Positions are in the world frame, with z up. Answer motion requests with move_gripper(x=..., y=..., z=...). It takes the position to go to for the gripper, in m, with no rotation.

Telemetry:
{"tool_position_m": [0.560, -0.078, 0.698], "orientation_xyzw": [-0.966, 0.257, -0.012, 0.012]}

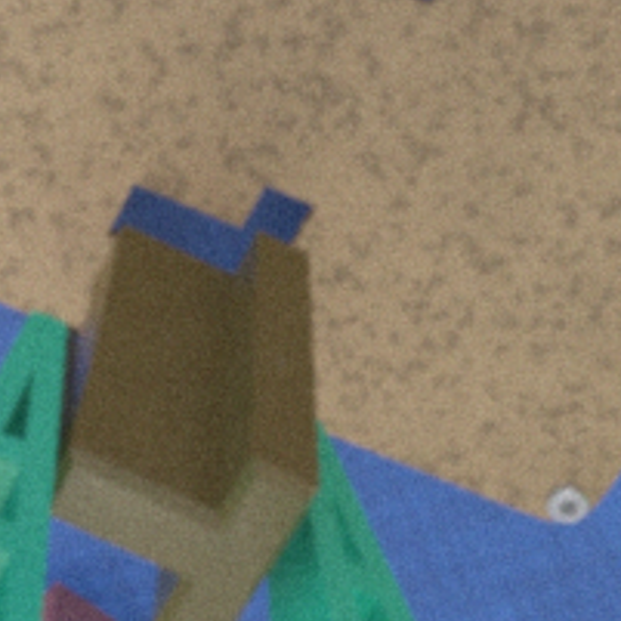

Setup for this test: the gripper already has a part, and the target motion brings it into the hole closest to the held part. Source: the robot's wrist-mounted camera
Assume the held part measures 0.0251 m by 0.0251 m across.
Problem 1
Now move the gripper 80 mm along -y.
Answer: move_gripper(x=0.560, y=-0.158, z=0.698)
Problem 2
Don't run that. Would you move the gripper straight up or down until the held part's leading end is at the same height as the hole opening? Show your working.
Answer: Now at [0.560, -0.078, 0.698]
Move by [0.000, 0.000, -0.005]
x: 0.560 + 0.000 = 0.560
y: -0.078 + 0.000 = -0.078
z: 0.698 - 0.005 = 0.693
Final answer: move_gripper(x=0.560, y=-0.078, z=0.693)
